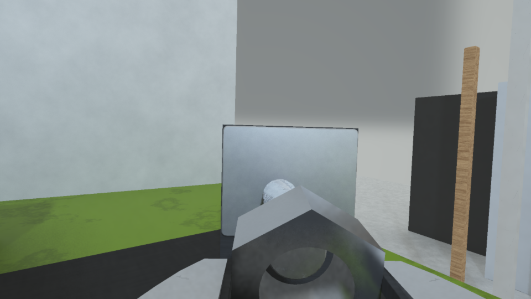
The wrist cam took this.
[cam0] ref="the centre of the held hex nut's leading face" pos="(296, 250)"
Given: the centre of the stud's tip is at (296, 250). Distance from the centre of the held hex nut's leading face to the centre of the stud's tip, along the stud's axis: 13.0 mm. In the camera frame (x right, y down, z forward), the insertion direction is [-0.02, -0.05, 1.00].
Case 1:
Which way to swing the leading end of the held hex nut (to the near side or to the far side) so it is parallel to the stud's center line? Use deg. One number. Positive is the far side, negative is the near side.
+5.5
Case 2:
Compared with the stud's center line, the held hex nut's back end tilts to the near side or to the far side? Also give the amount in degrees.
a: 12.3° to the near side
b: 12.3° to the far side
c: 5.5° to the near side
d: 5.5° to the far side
d
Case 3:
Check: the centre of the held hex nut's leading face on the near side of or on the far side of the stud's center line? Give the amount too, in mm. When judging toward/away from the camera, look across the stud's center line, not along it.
Near side, 6.1 mm
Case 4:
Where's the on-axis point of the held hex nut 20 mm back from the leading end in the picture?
(306, 290)
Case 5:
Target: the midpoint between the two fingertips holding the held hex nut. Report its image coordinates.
(302, 266)
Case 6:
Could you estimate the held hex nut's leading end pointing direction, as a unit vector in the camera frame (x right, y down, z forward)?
[-0.02, -0.15, 0.99]
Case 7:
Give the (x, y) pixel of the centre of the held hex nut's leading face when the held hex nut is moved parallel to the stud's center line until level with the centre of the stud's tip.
(292, 235)
